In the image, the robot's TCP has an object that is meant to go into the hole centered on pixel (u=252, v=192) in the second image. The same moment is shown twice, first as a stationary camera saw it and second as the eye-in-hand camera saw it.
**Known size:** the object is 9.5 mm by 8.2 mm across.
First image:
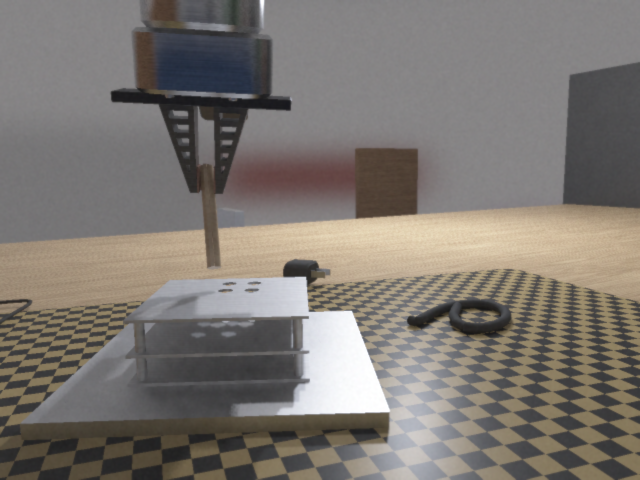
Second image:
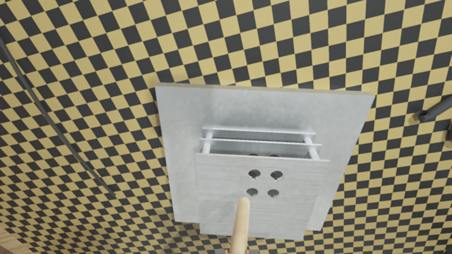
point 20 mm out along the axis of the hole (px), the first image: x=224, y=256
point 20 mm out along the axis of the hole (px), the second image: x=253, y=215
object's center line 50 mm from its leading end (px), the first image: x=207, y=187
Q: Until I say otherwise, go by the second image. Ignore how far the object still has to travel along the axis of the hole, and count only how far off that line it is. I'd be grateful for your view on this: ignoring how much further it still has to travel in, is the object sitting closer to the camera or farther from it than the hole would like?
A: closer
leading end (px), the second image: x=243, y=202
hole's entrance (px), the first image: x=225, y=290
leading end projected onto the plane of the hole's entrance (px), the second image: x=243, y=188
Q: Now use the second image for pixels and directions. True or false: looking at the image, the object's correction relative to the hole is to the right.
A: True
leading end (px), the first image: x=214, y=267
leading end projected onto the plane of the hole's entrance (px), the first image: x=215, y=289
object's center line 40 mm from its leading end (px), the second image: x=239, y=242
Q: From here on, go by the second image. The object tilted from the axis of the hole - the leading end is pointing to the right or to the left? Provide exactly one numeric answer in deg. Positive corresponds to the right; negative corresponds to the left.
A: +3.4
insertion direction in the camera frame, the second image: [0.05, -0.53, 0.84]
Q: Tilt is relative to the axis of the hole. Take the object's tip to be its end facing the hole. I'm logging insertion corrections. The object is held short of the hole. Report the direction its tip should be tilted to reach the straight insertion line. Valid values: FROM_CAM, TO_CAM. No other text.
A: TO_CAM
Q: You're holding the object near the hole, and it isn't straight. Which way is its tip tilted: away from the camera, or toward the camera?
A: away
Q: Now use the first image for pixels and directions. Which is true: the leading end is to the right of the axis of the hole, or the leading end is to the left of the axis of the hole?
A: left
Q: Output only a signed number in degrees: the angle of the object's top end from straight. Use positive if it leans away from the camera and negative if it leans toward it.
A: 21.8
